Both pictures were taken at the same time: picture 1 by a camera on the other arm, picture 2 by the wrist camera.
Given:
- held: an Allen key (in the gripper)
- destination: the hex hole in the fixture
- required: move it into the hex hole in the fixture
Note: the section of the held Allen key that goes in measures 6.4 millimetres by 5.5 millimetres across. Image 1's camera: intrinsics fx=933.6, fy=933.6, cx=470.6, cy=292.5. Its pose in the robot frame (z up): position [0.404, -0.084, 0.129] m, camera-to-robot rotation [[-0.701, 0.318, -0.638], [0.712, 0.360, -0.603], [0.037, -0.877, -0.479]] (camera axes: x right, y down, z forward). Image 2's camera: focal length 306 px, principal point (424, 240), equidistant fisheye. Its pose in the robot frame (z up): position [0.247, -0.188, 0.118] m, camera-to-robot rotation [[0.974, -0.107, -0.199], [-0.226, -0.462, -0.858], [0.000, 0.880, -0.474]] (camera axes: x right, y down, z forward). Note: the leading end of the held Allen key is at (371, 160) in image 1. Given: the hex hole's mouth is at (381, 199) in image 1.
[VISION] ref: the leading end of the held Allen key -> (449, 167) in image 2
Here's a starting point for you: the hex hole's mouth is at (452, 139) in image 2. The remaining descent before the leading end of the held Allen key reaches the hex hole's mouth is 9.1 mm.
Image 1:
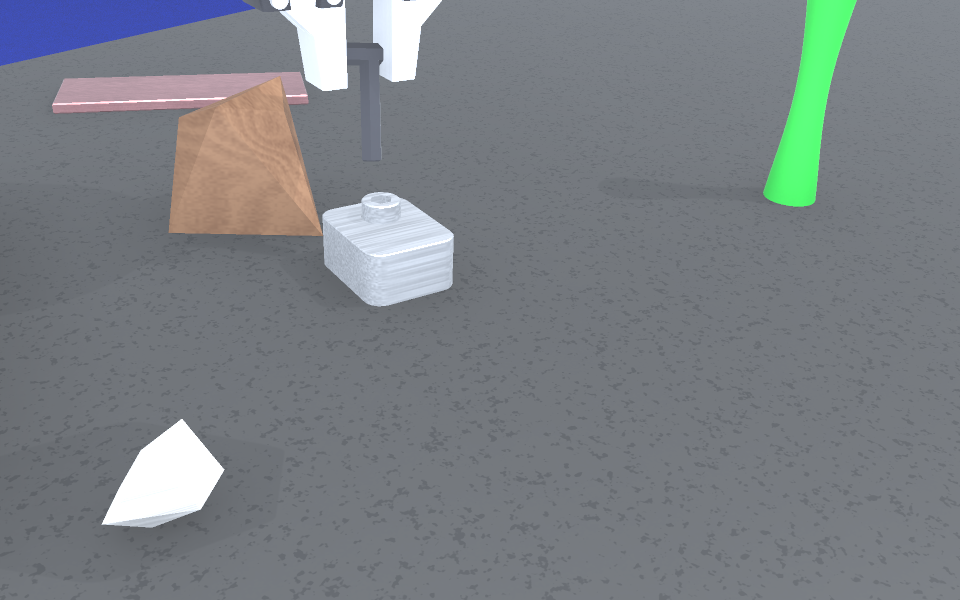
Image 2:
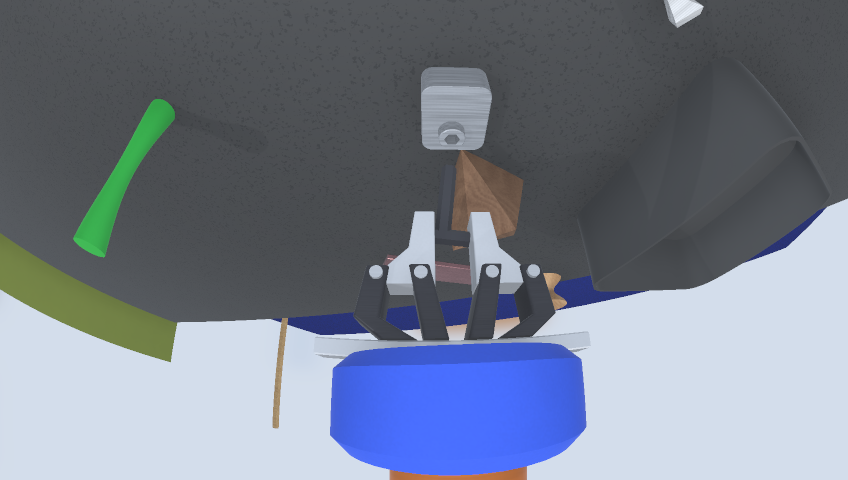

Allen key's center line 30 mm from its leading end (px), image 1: (369, 56)
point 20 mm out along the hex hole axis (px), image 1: (380, 133)
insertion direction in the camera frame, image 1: [-0.04, 0.88, 0.48]
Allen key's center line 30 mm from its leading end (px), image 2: (442, 235)
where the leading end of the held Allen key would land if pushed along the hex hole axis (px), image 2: (448, 152)
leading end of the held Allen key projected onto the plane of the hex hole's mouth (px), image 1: (372, 189)
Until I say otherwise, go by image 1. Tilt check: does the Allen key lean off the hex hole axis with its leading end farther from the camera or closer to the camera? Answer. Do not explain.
closer
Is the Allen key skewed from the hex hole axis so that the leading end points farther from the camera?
no
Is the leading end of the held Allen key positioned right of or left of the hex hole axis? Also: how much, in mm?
left, 2.6 mm
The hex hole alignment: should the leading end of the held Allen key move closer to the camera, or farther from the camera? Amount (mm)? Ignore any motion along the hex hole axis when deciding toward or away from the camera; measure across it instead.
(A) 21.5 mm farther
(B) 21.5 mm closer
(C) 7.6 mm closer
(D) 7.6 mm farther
C
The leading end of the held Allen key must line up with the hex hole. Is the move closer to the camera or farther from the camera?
closer
